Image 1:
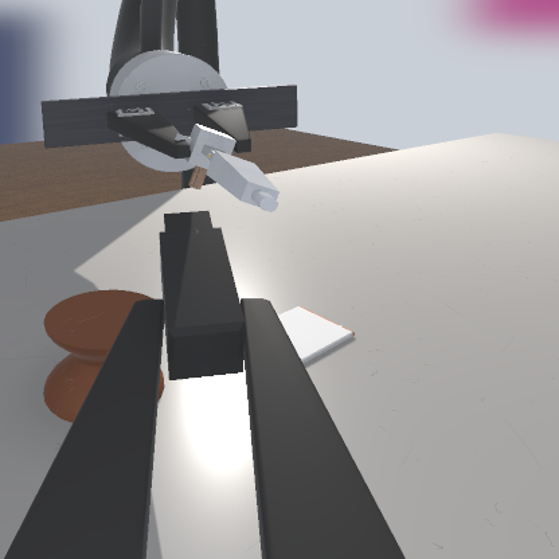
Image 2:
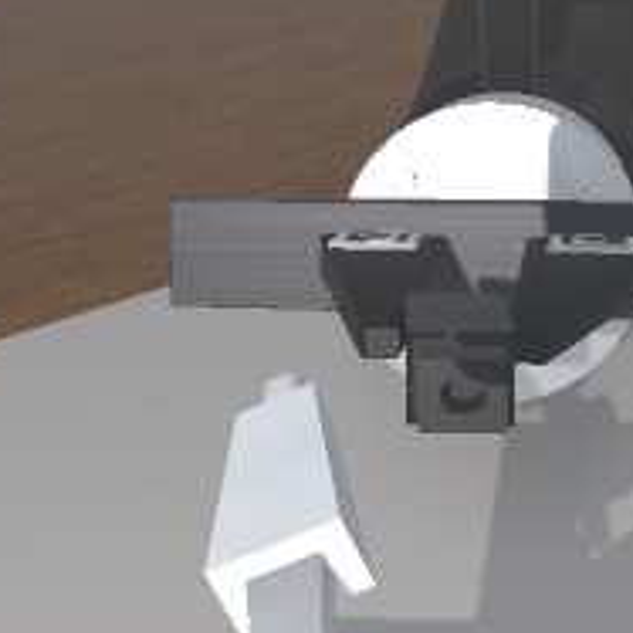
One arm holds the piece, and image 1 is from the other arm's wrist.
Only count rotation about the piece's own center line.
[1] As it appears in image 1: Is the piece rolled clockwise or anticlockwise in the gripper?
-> clockwise
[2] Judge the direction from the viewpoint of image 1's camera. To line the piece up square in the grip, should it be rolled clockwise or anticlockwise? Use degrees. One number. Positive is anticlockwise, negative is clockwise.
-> 23.7
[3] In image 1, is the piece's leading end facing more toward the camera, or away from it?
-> toward
